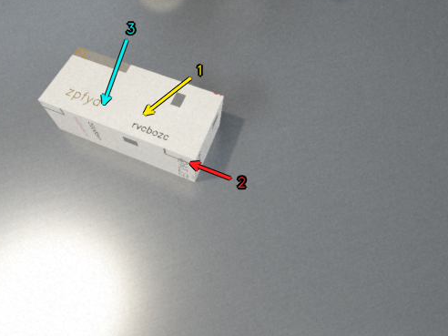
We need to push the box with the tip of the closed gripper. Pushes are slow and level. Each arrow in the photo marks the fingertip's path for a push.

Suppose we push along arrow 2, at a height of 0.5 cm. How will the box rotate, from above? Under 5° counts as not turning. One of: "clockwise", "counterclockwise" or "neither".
neither
